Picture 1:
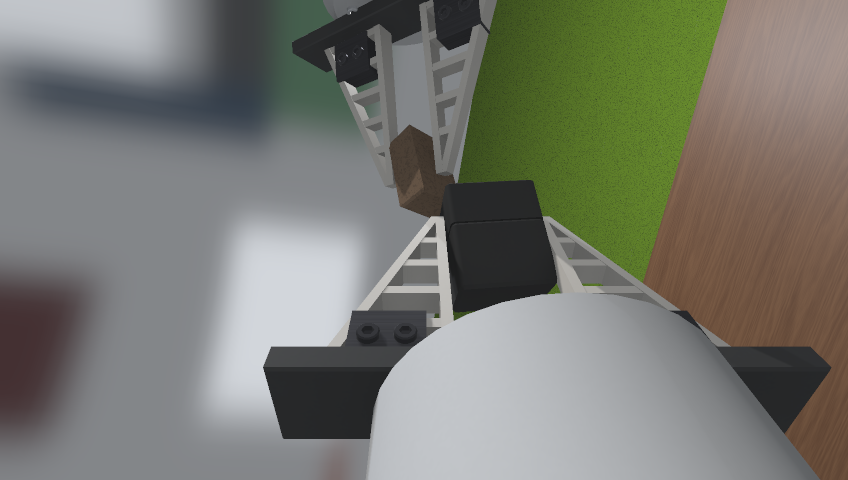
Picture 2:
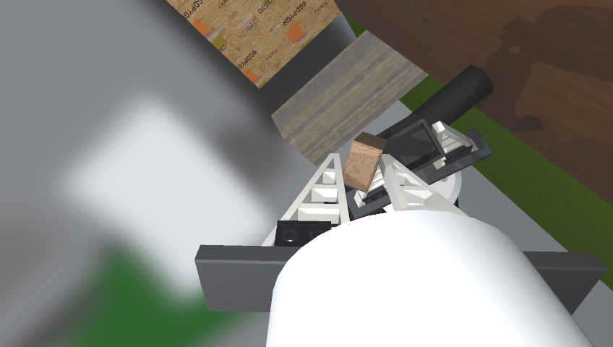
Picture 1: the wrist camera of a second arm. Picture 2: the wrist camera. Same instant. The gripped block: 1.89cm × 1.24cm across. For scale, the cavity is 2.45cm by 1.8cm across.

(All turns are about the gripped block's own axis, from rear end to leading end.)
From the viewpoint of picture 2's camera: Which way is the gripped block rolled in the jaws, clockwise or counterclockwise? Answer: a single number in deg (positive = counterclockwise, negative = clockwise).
-16

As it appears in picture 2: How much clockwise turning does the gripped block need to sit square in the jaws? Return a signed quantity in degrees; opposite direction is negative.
-16

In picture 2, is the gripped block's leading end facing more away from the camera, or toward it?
away
